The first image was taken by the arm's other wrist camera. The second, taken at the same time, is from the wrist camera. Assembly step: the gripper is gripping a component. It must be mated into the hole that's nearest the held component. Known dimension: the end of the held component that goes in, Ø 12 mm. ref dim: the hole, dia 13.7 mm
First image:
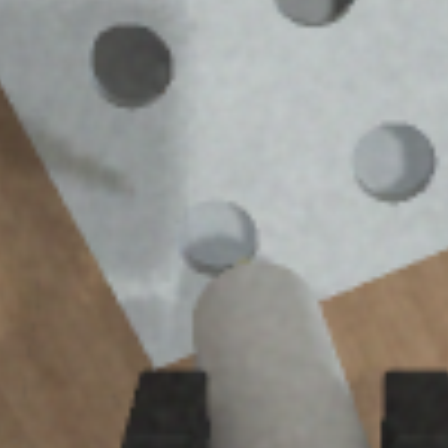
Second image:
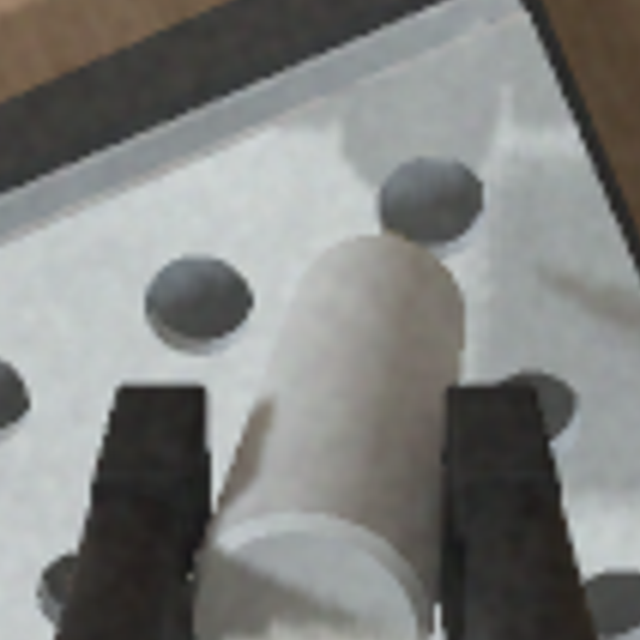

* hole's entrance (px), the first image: (216, 238)
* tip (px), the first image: (243, 265)
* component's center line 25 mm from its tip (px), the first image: (259, 333)
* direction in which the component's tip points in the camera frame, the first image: [-0.13, -0.33, 0.94]
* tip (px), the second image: (396, 242)
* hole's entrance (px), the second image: (432, 208)
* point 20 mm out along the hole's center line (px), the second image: (443, 270)
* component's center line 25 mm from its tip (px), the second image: (375, 330)
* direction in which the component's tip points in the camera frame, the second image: [0.13, -0.31, 0.94]
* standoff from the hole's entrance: 12 mm
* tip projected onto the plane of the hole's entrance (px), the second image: (392, 207)
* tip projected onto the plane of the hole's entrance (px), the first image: (246, 239)

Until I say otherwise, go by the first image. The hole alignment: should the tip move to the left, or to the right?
left

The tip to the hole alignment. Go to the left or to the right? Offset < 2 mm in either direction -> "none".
left

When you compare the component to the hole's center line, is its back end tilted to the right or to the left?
right

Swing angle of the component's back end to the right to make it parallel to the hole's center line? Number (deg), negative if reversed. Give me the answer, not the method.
-7.2

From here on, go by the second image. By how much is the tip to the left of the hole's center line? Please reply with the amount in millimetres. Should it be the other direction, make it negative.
5

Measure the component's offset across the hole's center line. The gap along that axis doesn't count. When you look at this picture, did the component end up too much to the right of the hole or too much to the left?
left

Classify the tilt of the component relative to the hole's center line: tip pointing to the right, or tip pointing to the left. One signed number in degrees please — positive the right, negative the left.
7.1

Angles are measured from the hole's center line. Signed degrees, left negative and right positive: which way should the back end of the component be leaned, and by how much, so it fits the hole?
+7.1°
